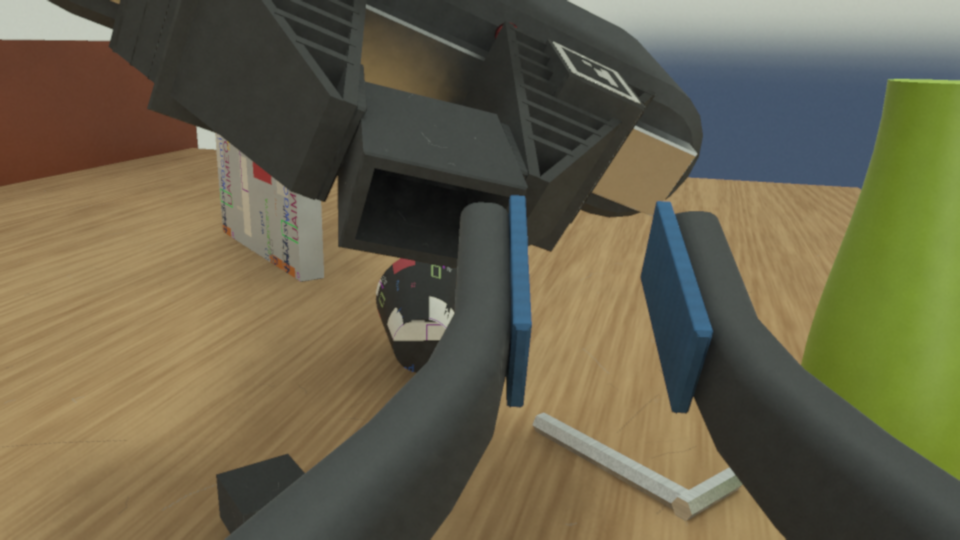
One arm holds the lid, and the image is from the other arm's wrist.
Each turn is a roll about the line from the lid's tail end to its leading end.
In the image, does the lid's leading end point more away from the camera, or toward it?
toward
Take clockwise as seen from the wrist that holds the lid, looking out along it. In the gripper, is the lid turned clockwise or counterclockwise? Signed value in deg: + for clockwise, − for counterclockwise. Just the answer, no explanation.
+9
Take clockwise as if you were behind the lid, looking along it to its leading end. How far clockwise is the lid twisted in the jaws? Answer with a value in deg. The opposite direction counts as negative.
+9
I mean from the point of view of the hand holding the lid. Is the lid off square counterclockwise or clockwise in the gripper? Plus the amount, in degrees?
9° clockwise
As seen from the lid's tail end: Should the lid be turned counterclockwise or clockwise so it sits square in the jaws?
counterclockwise
